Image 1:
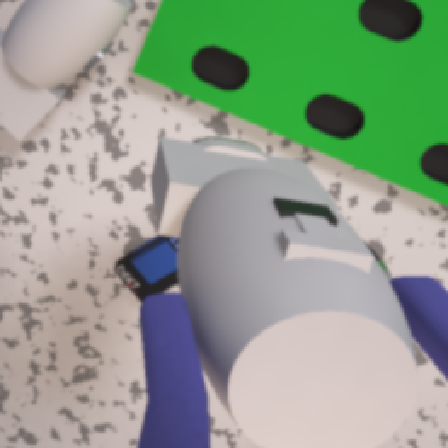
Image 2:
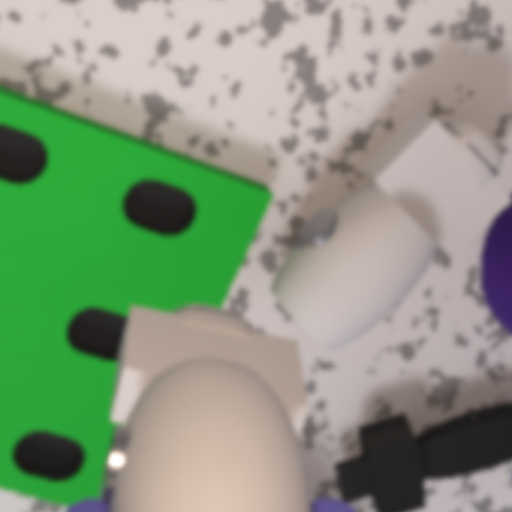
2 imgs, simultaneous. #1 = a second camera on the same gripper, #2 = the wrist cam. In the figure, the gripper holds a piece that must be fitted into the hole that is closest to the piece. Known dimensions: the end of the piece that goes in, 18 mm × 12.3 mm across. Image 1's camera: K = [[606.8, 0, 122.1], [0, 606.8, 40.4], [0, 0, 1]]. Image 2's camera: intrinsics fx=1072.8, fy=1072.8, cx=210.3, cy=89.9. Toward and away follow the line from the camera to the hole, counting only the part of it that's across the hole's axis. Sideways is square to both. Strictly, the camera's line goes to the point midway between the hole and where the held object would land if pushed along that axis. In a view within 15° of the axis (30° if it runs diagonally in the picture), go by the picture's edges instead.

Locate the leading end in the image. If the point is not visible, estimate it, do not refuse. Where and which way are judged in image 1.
(221, 159)
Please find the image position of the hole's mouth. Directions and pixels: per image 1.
(220, 68)
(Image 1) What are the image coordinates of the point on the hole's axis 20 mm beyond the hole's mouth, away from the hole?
(220, 91)
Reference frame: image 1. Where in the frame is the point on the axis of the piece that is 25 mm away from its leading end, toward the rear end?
(248, 219)
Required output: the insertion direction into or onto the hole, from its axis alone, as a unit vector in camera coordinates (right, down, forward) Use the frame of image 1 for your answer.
[0.16, -0.27, 0.95]
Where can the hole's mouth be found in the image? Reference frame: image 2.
(159, 207)
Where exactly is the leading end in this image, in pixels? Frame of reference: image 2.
(207, 330)
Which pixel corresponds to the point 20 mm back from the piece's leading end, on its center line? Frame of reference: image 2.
(209, 392)
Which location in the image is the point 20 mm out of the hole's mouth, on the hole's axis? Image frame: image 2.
(173, 240)
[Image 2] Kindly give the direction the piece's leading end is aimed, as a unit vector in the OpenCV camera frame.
[-0.01, -0.29, 0.96]
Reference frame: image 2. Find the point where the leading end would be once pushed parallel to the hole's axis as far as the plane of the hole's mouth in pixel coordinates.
(157, 209)
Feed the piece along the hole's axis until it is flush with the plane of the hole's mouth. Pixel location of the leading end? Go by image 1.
(222, 67)
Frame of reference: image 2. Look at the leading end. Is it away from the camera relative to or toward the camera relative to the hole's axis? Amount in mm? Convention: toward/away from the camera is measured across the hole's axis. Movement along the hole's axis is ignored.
0 mm
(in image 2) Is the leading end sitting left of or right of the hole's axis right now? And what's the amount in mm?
Left, 1 mm
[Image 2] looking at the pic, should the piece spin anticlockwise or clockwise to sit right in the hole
clockwise
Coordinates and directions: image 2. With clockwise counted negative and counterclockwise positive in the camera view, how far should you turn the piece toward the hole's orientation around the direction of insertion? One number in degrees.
-11°
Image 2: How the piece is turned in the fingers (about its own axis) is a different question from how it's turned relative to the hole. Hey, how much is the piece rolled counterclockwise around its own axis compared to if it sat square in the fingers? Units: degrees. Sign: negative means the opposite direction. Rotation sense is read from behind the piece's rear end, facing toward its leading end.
-14
